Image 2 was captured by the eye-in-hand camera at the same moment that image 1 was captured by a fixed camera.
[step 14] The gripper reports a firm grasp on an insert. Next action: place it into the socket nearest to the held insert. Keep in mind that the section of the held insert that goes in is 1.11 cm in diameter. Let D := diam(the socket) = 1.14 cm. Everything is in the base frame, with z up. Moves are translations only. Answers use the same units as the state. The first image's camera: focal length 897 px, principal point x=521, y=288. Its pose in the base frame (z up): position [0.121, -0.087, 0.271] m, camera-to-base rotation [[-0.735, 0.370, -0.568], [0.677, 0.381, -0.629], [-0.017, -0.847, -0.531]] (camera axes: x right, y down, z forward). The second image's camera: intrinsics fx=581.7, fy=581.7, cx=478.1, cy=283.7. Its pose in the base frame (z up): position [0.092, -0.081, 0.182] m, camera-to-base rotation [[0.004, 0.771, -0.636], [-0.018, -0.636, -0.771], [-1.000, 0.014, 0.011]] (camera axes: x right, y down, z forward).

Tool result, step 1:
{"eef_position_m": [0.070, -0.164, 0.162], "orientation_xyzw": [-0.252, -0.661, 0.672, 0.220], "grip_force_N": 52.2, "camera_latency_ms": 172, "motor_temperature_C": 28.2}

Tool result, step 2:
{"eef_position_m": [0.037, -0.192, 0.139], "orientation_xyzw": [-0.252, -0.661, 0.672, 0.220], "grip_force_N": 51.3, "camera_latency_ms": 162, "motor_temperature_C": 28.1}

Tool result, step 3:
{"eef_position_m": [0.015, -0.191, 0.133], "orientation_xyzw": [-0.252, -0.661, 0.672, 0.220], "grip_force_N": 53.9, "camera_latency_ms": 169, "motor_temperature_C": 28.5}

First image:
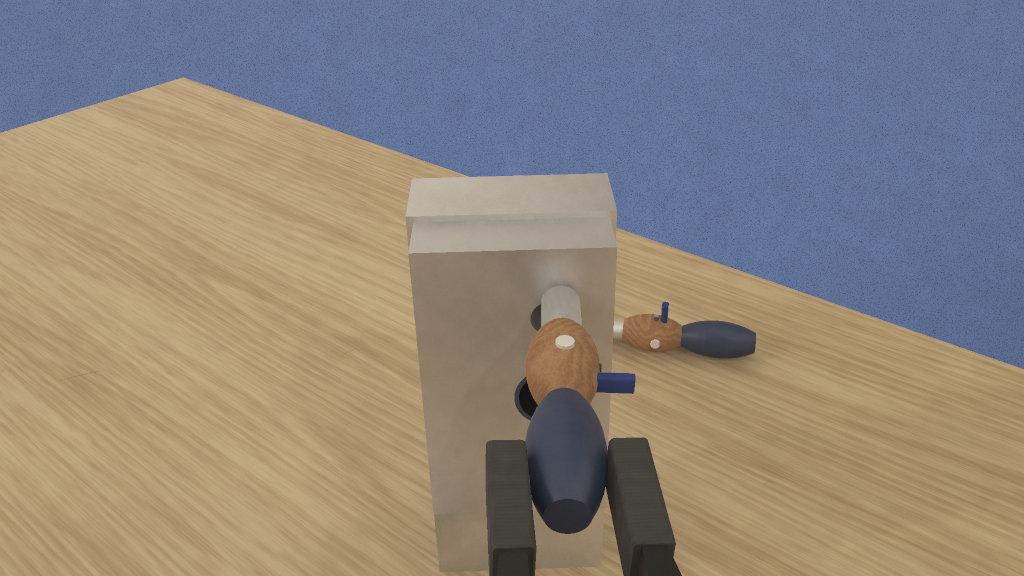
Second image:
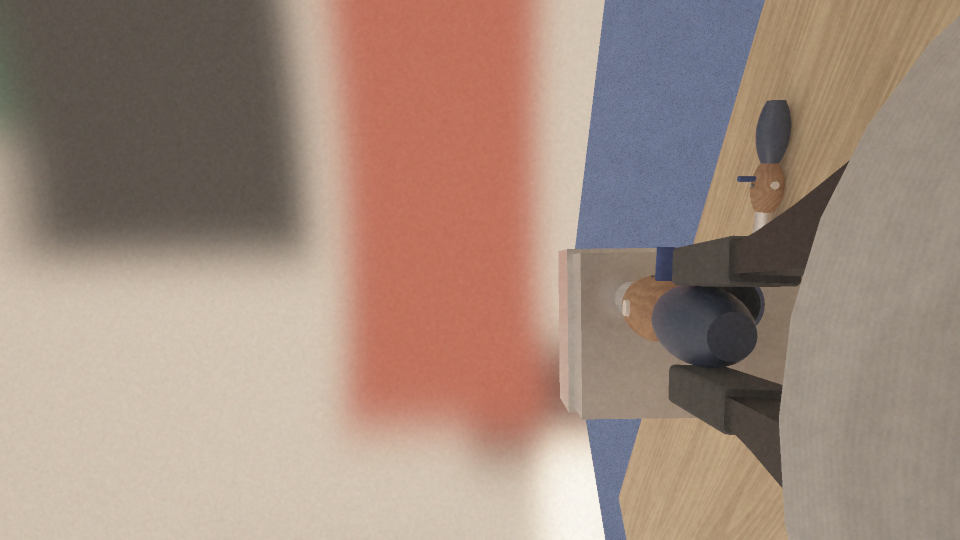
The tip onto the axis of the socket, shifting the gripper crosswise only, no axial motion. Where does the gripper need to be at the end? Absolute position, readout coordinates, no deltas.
[0.017, -0.193, 0.127]
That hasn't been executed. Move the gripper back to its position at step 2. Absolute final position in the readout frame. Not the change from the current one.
[0.037, -0.192, 0.139]
